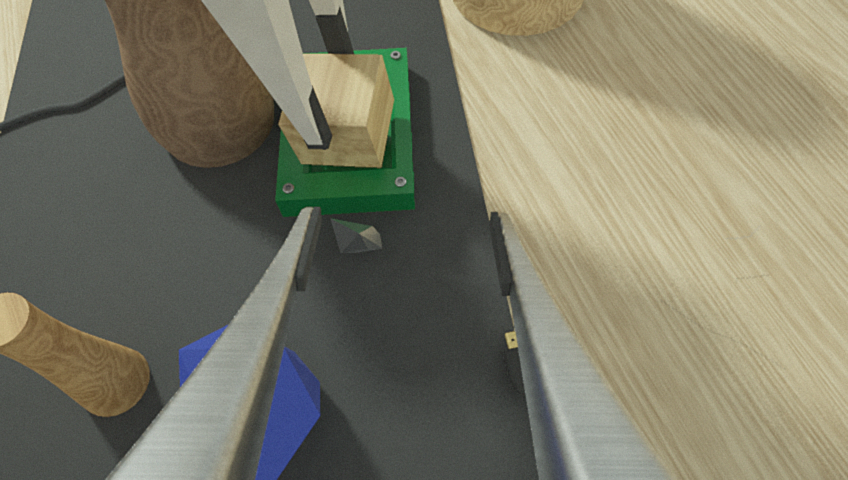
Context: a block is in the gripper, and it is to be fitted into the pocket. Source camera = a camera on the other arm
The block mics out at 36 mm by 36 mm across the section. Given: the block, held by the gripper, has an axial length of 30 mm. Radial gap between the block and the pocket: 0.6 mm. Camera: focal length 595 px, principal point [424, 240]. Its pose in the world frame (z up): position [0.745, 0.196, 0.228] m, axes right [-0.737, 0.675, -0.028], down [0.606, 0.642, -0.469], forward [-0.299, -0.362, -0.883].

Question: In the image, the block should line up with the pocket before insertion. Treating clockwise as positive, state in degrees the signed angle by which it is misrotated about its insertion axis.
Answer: +11°
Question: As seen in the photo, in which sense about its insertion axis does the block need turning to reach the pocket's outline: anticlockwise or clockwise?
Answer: anticlockwise
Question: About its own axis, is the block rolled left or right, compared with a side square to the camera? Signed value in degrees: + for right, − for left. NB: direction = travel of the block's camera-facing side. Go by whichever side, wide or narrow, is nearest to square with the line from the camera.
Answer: -29
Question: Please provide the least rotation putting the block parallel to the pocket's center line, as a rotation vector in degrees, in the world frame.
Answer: [-2, -6, 0]
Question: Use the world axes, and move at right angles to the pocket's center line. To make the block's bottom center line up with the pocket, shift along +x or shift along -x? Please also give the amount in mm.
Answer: 1 mm -x
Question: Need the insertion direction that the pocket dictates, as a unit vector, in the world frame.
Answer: [0.00, 0.00, -1.00]
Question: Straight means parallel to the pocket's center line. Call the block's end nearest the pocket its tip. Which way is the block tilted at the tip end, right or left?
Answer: Right
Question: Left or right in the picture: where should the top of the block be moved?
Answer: Right
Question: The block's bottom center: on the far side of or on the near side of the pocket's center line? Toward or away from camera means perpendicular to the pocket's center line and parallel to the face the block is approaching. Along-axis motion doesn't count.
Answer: near side
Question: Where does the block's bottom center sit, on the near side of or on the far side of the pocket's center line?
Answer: near side
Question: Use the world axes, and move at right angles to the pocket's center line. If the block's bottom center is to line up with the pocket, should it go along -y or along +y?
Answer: -y
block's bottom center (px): [348, 131]
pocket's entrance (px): [349, 133]
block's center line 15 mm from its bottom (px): [340, 110]
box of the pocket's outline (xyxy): [307, 99, 391, 169]
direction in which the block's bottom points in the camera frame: [0.13, 0.43, 0.90]
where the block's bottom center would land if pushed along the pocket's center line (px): [349, 137]
